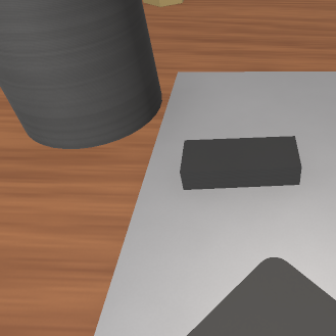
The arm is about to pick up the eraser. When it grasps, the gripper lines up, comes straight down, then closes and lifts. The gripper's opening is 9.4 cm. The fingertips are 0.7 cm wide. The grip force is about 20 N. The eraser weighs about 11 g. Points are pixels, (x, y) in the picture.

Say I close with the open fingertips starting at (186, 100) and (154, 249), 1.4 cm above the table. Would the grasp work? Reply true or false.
false
